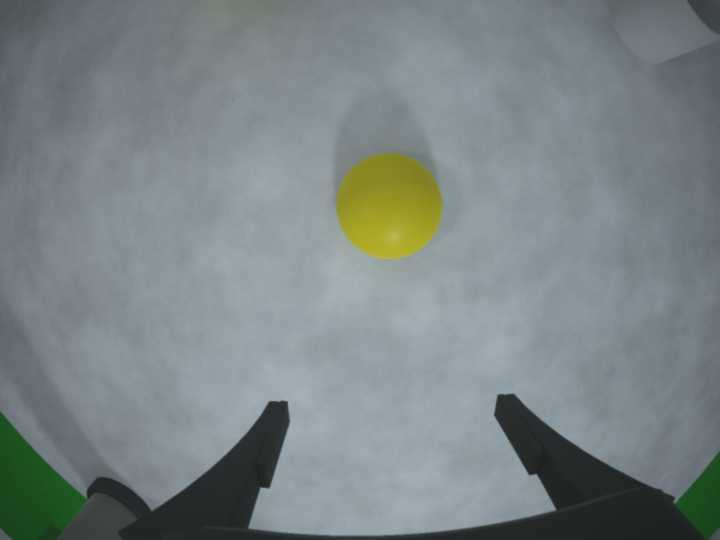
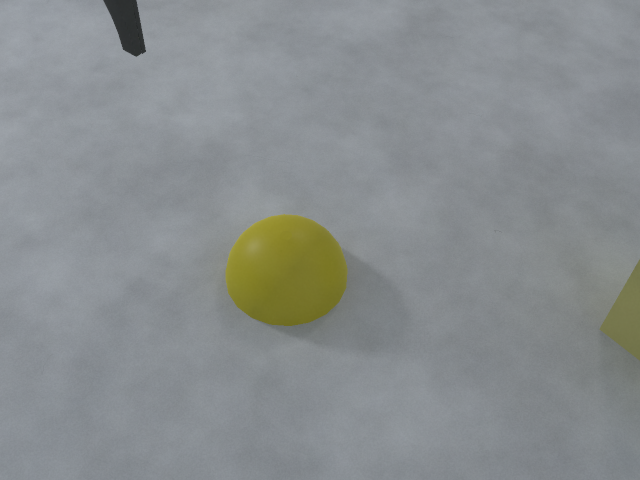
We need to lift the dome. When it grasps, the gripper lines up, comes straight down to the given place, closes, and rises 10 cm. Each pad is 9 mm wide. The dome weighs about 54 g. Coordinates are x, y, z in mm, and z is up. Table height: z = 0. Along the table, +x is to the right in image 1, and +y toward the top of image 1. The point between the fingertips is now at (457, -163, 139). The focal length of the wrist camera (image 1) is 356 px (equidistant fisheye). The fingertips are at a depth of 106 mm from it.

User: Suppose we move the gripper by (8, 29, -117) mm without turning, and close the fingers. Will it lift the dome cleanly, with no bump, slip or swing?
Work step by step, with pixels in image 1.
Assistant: Open fingertips: (335, 261) and (445, 260)
Their height above the table: 22 mm
Way in: clear.
Between the pads: nothing. They close 2 mm to the side of it.
Answer: No.
